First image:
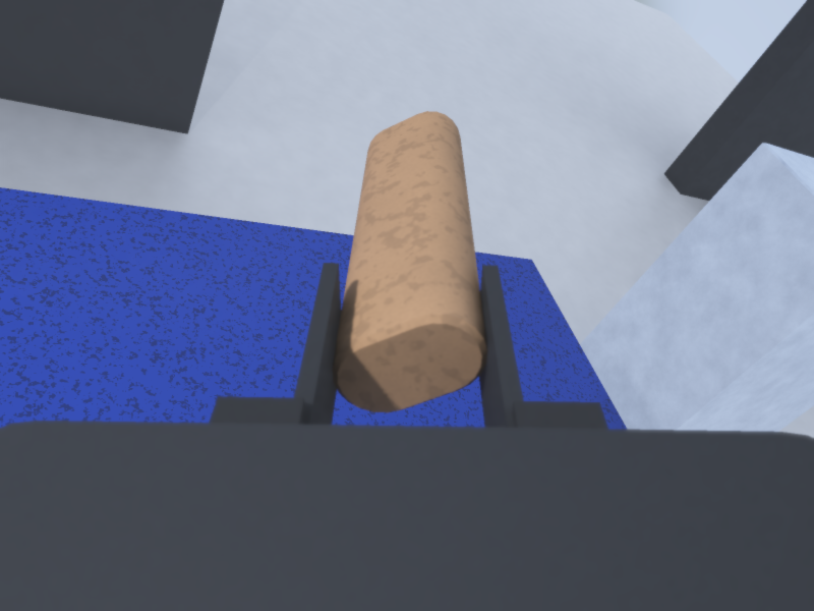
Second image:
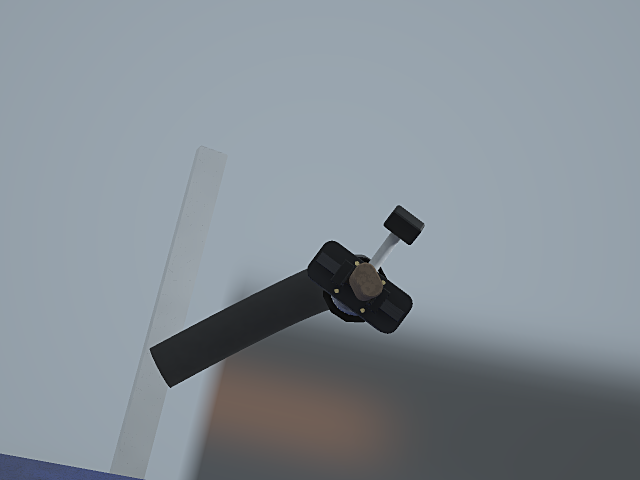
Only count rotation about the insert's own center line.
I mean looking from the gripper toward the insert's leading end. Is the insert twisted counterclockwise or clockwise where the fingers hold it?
Counterclockwise
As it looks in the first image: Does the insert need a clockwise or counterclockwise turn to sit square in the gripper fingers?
Clockwise
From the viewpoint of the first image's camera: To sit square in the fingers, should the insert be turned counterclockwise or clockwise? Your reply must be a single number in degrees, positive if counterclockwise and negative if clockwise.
-26
